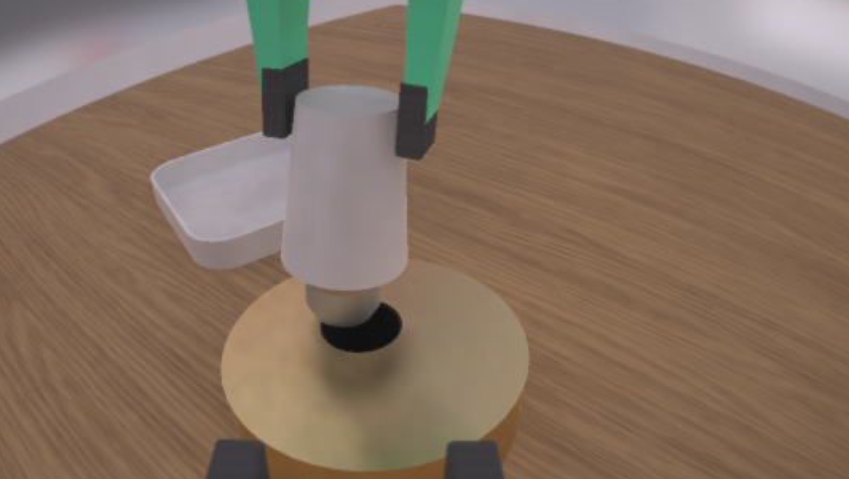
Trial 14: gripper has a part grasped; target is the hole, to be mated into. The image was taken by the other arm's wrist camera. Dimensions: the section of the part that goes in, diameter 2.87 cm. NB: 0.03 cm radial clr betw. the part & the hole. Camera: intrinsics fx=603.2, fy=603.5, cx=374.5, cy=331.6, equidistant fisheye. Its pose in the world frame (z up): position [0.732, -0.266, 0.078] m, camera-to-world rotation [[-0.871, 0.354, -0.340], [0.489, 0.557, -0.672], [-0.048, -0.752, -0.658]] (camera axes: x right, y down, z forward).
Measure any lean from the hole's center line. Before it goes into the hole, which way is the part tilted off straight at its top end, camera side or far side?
Far side
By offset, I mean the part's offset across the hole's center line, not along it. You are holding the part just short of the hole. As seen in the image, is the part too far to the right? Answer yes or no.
No
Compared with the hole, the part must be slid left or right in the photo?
Right
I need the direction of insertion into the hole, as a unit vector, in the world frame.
[0.00, 0.00, -1.00]
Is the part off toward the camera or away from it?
away
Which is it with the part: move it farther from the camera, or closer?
Move it closer to the camera, 7.3 mm.
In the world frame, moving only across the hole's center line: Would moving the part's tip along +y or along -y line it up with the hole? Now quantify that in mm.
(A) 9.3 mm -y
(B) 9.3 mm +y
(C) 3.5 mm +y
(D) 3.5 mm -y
B
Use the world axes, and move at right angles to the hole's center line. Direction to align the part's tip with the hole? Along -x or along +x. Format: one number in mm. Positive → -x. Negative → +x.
2.9
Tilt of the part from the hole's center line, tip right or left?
left
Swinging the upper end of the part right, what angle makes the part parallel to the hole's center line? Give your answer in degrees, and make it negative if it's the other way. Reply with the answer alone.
-6
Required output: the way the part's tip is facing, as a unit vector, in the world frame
[0.12, -0.01, -0.99]
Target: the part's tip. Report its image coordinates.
[342, 308]
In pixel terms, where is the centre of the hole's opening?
[361, 324]
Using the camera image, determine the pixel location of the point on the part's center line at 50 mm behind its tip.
[346, 189]
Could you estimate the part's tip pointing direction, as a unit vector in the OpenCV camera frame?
[-0.06, 0.78, 0.62]
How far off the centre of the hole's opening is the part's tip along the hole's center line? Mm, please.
2.9 mm
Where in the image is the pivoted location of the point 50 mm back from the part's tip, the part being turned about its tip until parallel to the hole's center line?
[330, 193]
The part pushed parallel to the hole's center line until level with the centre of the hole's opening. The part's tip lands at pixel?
[343, 314]
